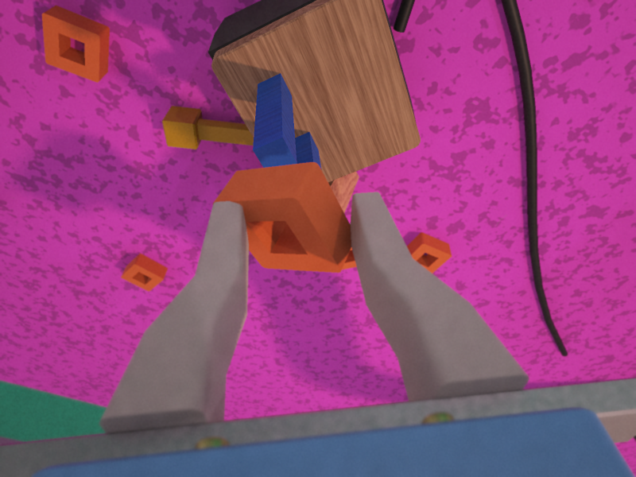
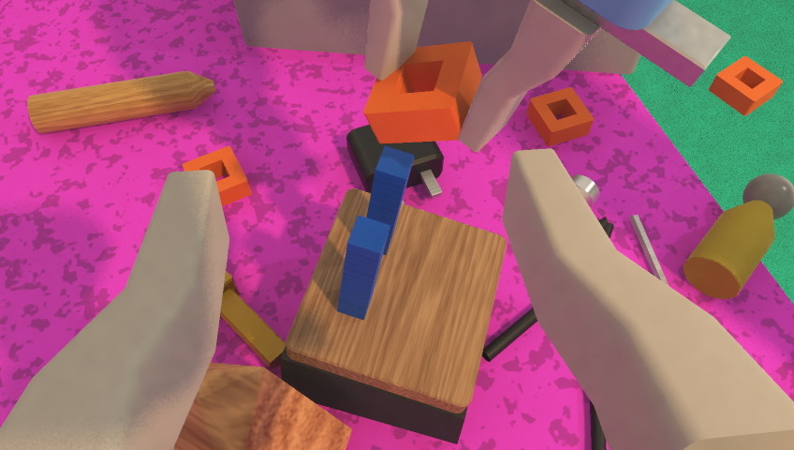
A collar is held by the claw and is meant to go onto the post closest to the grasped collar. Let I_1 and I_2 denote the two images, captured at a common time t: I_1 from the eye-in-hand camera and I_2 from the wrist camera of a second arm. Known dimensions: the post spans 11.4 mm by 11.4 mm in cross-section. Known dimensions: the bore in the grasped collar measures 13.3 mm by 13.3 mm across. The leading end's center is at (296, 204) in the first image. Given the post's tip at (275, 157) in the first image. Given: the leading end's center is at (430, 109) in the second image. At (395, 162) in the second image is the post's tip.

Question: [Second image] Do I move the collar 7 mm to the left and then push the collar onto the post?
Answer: Not yet. Tilt the collar's tail end 28° to the right and 3° toward the viewer, pivoting on its leading end. Then make that move, and slide it straight on.

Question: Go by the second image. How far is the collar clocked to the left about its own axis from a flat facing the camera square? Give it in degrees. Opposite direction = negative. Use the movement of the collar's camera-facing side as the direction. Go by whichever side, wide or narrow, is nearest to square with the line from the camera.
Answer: 28

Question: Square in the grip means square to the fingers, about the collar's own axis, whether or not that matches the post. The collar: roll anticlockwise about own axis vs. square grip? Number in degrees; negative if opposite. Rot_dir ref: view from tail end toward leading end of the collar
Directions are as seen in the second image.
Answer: 28

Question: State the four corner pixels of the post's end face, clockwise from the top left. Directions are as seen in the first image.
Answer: (252, 150), (282, 137), (296, 163), (268, 175)

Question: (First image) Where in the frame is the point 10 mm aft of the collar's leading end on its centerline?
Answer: (282, 229)

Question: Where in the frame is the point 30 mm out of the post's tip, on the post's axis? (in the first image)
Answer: (275, 210)

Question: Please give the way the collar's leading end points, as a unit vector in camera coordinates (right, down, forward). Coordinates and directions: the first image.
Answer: [0.37, -0.75, 0.55]

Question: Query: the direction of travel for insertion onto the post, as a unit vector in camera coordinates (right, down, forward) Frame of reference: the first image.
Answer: [-0.08, -0.67, 0.73]

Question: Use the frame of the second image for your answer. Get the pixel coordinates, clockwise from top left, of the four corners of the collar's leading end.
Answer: (400, 81), (482, 74), (465, 140), (377, 144)

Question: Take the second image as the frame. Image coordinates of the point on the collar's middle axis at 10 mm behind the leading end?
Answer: (421, 85)

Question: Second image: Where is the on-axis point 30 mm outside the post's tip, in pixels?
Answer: (408, 106)

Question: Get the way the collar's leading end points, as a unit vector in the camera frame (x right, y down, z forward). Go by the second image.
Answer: [0.33, 0.59, 0.73]

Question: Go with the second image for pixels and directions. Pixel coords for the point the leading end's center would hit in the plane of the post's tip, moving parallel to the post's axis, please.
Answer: (414, 167)

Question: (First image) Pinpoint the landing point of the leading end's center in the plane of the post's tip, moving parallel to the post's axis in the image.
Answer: (292, 148)
